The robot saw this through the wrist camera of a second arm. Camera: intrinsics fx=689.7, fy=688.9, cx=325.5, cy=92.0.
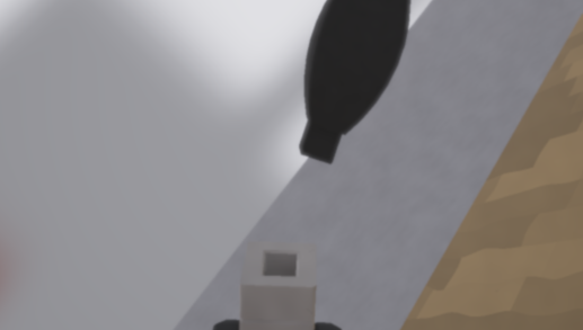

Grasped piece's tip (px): (314, 155)
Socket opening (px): (280, 262)
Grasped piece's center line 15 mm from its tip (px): (344, 68)
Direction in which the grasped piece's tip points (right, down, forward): [-0.32, 0.95, 0.04]
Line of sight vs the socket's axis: 60.4°
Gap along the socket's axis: 20 mm
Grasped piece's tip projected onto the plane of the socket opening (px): (309, 263)
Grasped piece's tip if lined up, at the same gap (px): (283, 154)
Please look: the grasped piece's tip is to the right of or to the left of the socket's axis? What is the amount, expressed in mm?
5 mm right
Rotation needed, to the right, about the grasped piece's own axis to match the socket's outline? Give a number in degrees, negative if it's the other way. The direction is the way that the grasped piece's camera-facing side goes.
-1.7
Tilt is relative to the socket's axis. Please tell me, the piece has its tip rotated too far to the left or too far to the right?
Too far to the left.
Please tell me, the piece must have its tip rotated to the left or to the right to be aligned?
To the right.
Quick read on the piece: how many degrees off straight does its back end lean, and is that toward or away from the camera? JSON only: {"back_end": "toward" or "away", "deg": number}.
{"back_end": "away", "deg": 12.3}
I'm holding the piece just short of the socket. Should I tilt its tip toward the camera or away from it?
Away from the camera.
